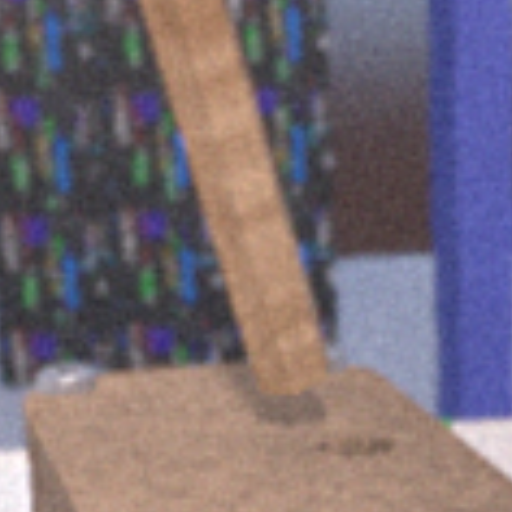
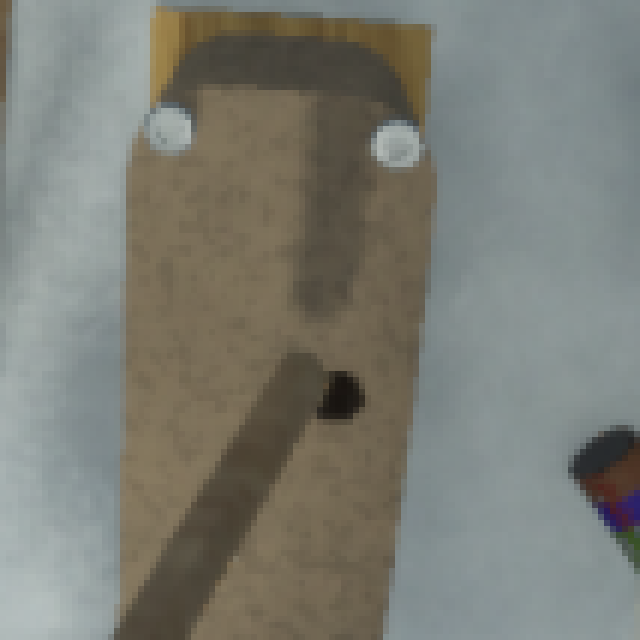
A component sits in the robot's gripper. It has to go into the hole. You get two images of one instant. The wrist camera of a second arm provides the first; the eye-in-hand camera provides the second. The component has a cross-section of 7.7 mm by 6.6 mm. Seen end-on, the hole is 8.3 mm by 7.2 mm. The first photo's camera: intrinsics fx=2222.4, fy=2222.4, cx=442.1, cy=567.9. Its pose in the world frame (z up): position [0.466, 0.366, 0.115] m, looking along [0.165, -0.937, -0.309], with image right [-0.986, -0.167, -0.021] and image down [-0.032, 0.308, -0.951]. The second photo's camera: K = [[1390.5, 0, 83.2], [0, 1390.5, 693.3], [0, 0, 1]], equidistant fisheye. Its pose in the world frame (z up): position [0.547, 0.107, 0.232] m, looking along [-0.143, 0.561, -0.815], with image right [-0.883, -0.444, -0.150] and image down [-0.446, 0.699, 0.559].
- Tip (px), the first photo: (295, 378)
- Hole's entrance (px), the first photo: (356, 446)
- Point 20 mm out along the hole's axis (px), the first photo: (349, 237)
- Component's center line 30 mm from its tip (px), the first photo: (210, 88)
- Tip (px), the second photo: (304, 375)
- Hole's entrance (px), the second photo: (336, 396)
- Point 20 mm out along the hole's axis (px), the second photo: (338, 459)
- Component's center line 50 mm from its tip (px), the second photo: (159, 624)
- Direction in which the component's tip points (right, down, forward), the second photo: [0.40, -0.66, 0.63]
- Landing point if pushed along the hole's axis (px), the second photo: (304, 359)
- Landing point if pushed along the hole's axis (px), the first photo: (298, 438)
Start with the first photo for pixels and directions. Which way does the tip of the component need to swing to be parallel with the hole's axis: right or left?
Left
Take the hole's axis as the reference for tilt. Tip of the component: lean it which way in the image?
Left
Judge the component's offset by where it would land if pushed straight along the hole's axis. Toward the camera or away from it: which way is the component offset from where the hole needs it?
Away
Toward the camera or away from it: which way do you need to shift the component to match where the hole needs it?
Toward
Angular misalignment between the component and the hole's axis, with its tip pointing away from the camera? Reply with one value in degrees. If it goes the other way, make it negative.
15
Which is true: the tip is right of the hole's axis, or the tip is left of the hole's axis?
Left
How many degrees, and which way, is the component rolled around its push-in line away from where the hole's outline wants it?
12° counterclockwise.
